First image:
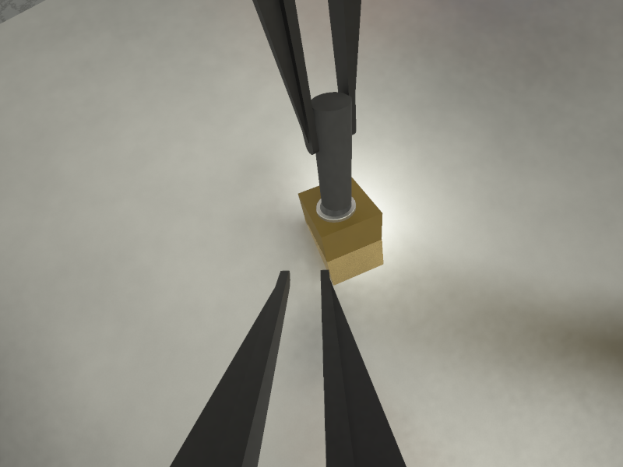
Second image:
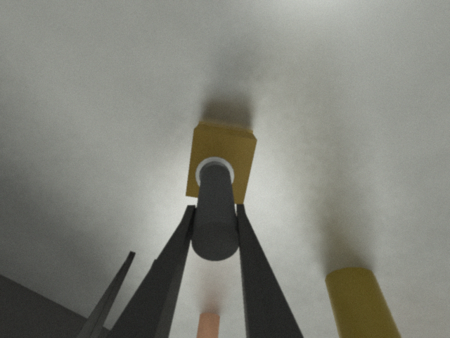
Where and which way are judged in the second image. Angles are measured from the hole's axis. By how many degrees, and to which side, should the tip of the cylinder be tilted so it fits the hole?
3° to the right
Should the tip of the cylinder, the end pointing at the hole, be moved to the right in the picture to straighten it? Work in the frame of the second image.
Yes
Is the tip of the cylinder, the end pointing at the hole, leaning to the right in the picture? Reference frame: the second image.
No
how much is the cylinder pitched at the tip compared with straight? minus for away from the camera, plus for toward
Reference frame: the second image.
+3°
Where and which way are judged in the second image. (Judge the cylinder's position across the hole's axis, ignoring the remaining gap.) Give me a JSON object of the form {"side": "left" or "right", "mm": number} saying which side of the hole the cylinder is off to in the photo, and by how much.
{"side": "right", "mm": 1.2}
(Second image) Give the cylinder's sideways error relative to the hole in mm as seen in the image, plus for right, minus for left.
+1.2 mm
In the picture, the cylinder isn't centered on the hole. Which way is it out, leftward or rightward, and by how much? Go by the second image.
Rightward, 1.2 mm
